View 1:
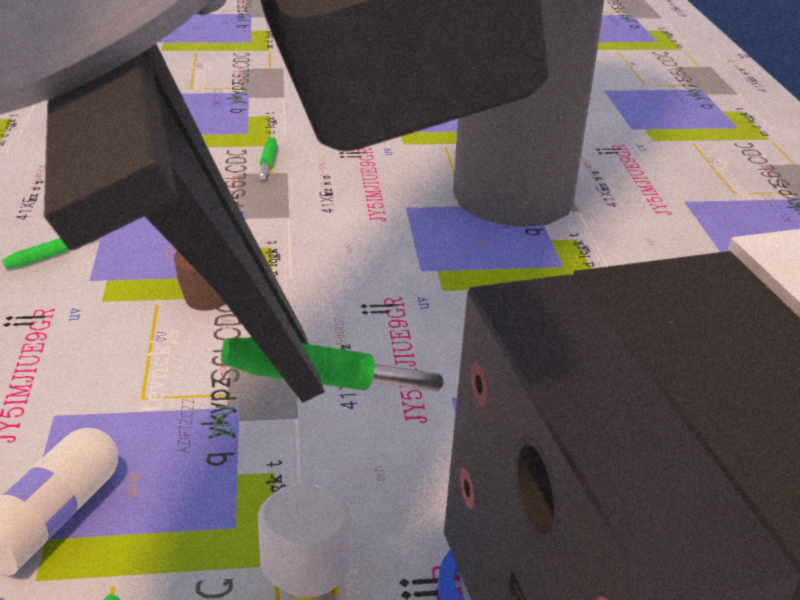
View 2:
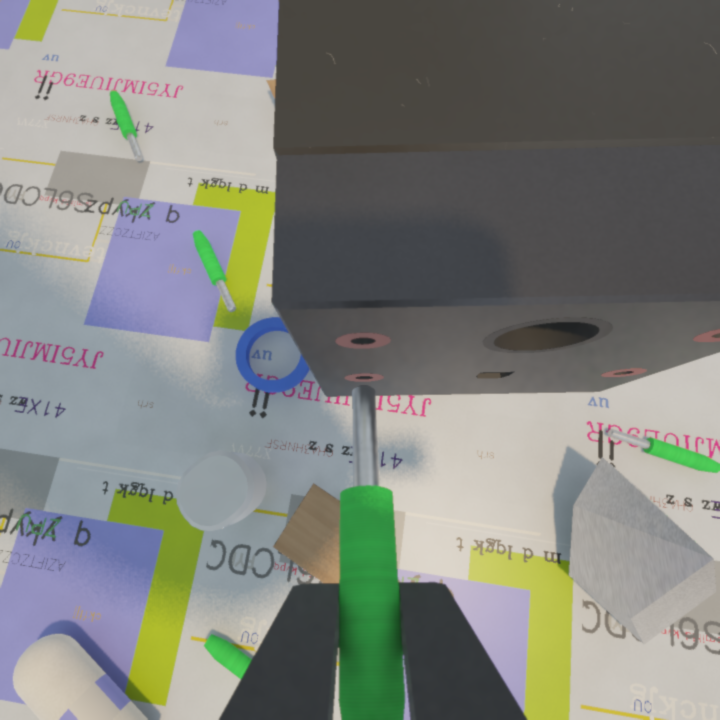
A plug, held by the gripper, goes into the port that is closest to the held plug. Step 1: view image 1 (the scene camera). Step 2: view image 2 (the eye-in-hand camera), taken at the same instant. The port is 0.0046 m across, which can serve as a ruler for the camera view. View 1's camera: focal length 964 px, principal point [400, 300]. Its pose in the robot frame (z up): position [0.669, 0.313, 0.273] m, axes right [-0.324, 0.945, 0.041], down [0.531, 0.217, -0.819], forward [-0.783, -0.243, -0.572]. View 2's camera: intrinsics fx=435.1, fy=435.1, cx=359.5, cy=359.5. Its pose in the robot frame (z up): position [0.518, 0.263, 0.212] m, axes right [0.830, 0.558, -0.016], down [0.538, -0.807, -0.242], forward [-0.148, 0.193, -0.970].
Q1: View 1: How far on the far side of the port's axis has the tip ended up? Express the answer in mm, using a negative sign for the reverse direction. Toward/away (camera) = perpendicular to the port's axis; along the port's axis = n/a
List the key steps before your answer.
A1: View 1: tip at [440, 382], port at [479, 384]
View 2: tip at [363, 389], port at [363, 340]
Let g be the gap along the axis, d the offset away from view 1's camera, and s the offset downward in view 1
s ≈ -1.6 mm
In view 1 it looks 8.3 mm out along the axis: 0.95 g + 0.31 d = 8.3
In view 2 it looks 0.0 mm across the axis (right is positive): -0.74 d + 0.67 s = 0.0
Solving: g = 9.2 mm, d = -1.4 mm
So: -1.4
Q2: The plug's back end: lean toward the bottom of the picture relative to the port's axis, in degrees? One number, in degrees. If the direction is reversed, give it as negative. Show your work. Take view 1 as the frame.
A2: Tip at [440, 382]
30 mm back along its center line: [313, 364]
If it were straight, that would be at [305, 403]
The difference has a component of 36.8 px toward the top of the picture
At about 4.81 px/mm, that's 36.8 / 4.81 = 7.7 mm
Its back end leans asin(7.7 / 30) = 15° that way, so its tip points toward the bottom of the picture
So: -15
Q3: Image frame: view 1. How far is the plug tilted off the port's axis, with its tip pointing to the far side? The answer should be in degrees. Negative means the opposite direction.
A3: +14
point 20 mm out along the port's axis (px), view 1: [392, 397]
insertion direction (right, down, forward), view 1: [0.96, -0.12, 0.25]
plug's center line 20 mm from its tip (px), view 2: [366, 507]
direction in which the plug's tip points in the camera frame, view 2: [-0.02, -0.82, 0.57]
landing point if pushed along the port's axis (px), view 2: [362, 337]
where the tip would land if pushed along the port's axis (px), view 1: [479, 376]
